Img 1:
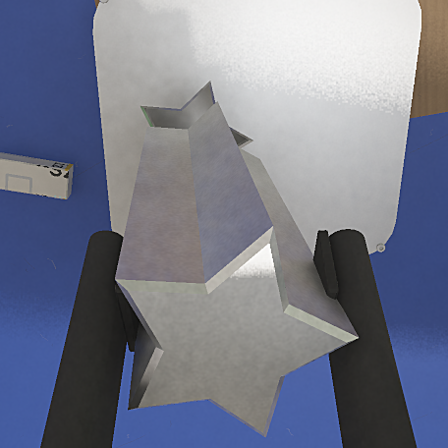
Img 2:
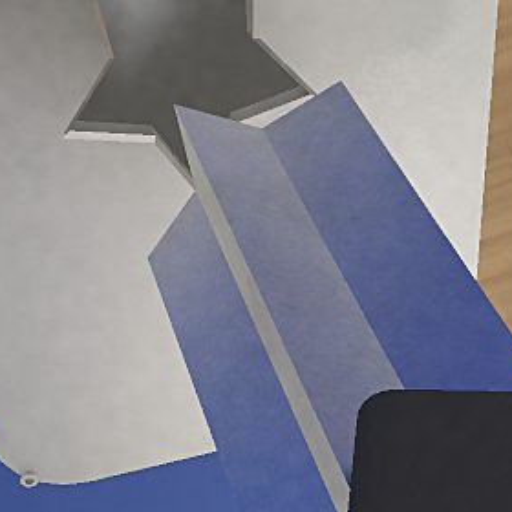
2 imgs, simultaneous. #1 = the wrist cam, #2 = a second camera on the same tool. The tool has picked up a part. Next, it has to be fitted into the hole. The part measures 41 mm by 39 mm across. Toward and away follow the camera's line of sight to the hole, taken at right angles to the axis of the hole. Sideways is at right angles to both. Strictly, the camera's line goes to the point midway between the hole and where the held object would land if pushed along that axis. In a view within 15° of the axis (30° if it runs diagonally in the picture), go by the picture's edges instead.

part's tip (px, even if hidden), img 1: (199, 160)
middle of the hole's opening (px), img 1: (192, 141)
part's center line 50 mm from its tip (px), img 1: (206, 209)
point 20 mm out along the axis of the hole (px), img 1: (191, 153)
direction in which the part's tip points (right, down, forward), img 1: [-0.05, -0.41, 0.91]
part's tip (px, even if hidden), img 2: (265, 195)
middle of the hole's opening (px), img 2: (189, 73)
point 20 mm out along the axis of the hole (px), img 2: (216, 122)
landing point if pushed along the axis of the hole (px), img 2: (204, 89)
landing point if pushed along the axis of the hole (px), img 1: (199, 135)
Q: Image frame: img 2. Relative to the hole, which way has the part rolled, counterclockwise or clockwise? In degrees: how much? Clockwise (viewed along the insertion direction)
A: 0°
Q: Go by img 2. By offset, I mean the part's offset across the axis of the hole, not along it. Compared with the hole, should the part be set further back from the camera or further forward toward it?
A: Further forward
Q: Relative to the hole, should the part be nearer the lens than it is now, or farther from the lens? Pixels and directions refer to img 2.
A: Nearer
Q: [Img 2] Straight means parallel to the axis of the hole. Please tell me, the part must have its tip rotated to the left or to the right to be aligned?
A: To the left.
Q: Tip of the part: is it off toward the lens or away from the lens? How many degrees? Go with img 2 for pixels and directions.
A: Toward the lens, 2°
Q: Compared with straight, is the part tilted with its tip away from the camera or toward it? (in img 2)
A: It's tilted with its tip toward the camera.
